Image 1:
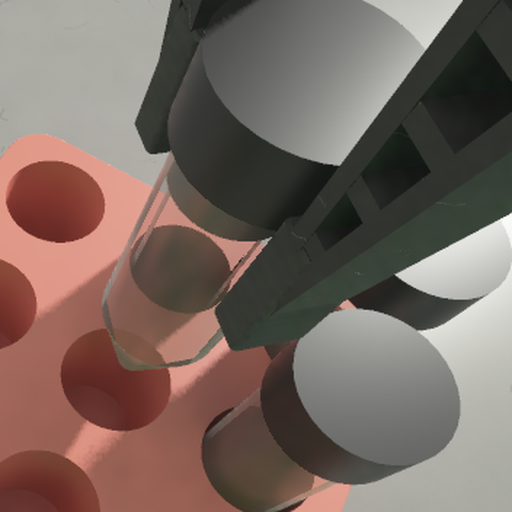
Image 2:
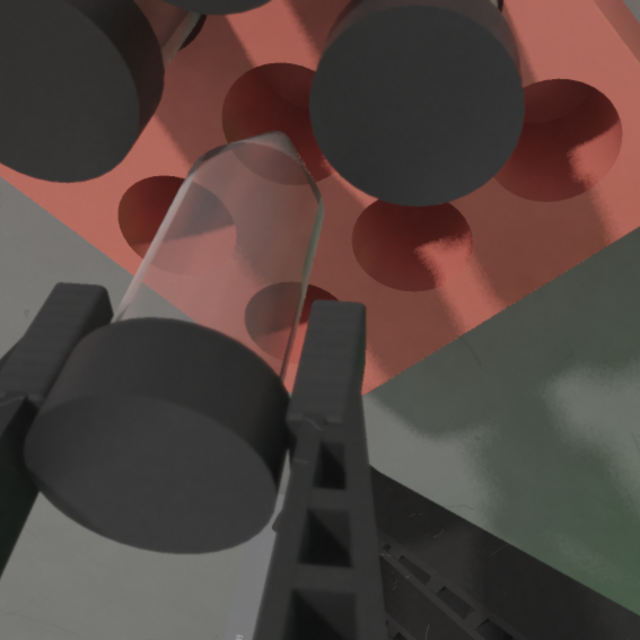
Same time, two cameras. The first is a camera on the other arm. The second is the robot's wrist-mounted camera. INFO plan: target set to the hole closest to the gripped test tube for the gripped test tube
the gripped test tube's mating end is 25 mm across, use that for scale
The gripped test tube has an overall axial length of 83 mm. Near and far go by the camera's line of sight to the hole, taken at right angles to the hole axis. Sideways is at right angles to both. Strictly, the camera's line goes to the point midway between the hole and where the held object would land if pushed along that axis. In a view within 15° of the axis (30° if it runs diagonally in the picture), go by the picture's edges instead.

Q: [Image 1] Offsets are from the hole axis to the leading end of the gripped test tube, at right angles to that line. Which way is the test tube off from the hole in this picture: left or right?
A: right

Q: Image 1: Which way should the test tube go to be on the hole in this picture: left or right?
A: left

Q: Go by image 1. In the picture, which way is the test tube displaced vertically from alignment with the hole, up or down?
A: Up

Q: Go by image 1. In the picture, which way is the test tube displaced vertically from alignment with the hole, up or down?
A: Up
